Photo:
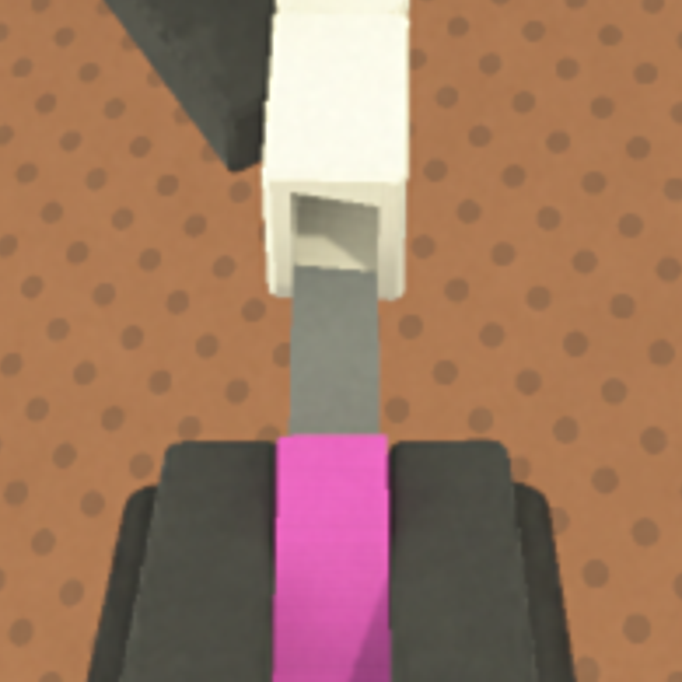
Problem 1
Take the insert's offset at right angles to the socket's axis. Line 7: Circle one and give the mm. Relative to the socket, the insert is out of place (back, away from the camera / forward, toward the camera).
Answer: Back, away from the camera, 3 mm
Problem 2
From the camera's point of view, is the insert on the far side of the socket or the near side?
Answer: The far side
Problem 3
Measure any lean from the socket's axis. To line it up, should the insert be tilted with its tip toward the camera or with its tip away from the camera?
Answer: Tilt it 9° with its tip away from the camera.
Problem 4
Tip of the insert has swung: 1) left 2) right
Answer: 1
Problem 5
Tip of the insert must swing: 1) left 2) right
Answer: 2
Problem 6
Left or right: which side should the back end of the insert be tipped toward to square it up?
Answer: Left
